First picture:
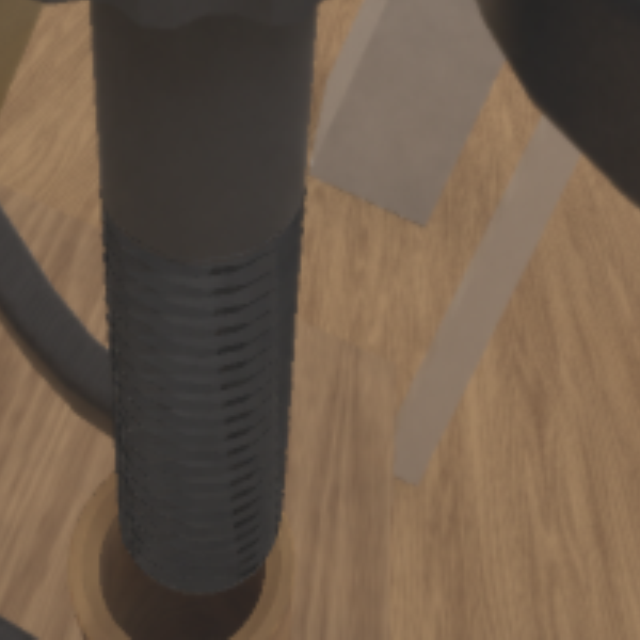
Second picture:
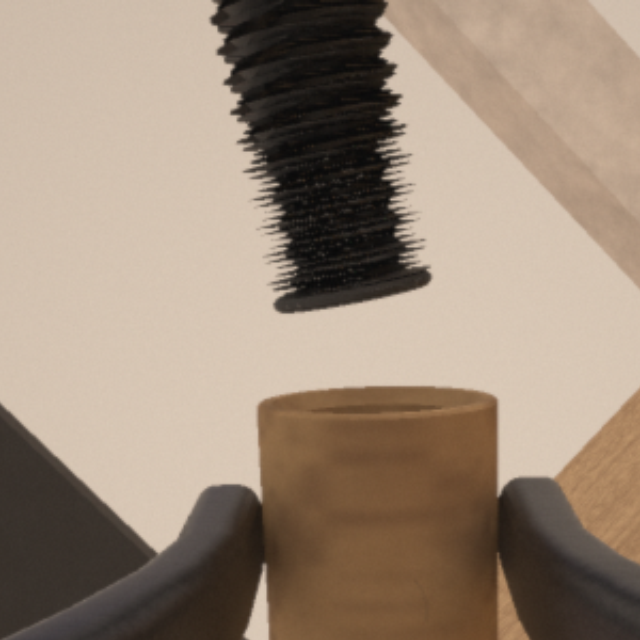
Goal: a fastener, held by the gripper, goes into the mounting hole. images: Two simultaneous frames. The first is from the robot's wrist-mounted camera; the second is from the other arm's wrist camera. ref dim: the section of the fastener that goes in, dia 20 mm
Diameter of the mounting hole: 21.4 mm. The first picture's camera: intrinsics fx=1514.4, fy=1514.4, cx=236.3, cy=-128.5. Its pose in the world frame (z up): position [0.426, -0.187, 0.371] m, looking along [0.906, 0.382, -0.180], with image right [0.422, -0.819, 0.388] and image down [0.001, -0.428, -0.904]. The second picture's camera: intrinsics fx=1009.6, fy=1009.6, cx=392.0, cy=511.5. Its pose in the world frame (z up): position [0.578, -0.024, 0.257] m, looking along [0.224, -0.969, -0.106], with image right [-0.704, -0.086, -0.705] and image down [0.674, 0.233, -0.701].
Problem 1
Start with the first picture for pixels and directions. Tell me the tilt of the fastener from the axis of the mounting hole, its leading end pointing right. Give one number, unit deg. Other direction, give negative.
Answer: -3
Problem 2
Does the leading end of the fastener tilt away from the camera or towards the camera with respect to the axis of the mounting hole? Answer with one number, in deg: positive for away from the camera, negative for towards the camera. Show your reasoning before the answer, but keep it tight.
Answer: If it were straight, the fastener would be seen about 18° from end-on
It's seen about 27° from end-on
Its rear end leans 27 - 18 = 9° away from the camera, so its leading end points towards the camera
=> -9
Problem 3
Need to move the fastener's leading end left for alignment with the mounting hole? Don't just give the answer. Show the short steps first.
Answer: Leading end at (200, 517), mounting hole at (181, 559)
Gap along the axis ≈ 12.0 mm
Pushed straight in, it lands at (203, 548)
Its miss has a component of 22.6 px right
Scale that way ≈ 7.89 px/mm
Offset = 22.6 / 7.89 = 2.9 mm
=> Yes
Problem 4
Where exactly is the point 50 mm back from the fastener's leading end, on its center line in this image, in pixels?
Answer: (202, 268)
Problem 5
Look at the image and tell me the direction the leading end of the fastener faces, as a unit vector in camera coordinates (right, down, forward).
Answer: [-0.02, 0.77, 0.64]
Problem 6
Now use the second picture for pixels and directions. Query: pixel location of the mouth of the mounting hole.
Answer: (377, 399)
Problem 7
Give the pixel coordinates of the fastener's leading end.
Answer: (353, 297)
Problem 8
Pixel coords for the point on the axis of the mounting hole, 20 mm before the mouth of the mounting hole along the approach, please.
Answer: (372, 227)
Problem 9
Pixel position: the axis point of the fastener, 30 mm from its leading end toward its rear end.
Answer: (301, 27)
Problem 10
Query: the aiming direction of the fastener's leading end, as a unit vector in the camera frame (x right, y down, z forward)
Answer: [0.18, 0.94, 0.28]
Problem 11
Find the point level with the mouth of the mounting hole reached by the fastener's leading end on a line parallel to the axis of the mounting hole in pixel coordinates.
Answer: (357, 397)
